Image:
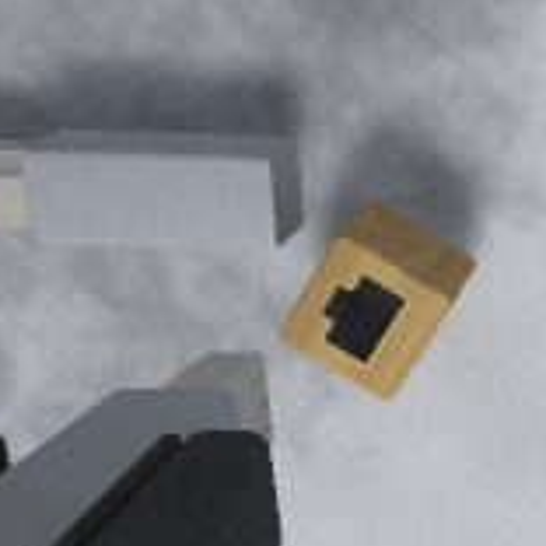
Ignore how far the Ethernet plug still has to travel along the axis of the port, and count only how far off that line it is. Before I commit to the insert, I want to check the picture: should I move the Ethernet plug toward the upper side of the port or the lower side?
Move it toward the lower side in the picture.

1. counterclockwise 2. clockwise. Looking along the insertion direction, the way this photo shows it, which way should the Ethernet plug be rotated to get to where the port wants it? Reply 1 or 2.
2

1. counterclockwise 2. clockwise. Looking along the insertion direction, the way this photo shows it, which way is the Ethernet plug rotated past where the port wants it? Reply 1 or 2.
1

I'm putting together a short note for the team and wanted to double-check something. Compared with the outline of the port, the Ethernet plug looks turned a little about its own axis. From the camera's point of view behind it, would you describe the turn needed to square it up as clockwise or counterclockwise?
Clockwise

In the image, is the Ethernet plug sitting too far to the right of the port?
No

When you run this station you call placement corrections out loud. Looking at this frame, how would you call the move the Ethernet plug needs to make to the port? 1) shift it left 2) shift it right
2
